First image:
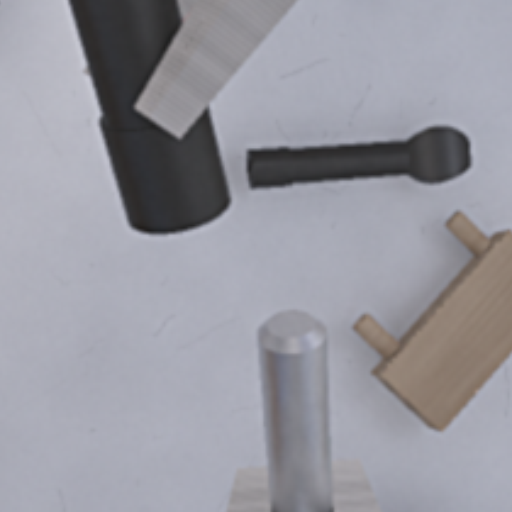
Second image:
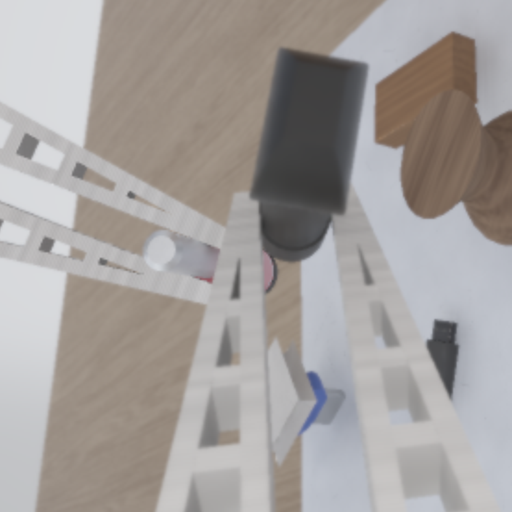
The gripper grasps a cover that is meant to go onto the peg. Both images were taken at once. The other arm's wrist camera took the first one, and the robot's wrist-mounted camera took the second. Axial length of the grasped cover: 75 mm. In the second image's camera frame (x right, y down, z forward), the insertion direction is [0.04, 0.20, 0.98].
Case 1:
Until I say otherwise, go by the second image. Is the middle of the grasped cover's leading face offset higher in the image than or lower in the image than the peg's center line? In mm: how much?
Higher, 3.9 mm

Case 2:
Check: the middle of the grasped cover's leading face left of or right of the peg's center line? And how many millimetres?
Right, 25.4 mm

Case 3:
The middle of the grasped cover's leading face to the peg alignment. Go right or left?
Left

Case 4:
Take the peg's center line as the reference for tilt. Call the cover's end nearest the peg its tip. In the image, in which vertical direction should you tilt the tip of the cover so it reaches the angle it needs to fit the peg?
Up

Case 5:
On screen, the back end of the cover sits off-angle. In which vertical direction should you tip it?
Down

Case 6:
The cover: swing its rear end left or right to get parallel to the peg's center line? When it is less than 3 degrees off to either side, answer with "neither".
Left

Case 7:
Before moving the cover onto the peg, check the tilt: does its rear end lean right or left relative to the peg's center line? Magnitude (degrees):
Right, 8.6 degrees
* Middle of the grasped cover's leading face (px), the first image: (180, 212)
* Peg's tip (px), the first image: (291, 323)
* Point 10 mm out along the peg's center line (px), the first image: (287, 247)
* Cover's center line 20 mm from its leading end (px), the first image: (138, 55)
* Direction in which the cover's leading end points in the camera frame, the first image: [0.15, 0.84, 0.52]
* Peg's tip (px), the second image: (161, 250)
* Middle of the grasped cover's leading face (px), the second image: (291, 227)
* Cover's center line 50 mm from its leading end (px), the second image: (304, 160)
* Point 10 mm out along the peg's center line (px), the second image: (147, 246)
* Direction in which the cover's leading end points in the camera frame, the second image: [-0.11, 0.29, 0.95]
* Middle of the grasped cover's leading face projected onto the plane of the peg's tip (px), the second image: (293, 228)
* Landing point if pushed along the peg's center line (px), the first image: (182, 227)

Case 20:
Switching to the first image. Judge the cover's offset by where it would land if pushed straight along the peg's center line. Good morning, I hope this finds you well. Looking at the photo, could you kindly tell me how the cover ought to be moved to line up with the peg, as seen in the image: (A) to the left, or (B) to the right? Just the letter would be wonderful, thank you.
B

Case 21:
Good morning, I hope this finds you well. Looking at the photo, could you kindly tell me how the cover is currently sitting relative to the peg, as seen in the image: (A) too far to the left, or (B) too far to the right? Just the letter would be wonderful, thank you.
A
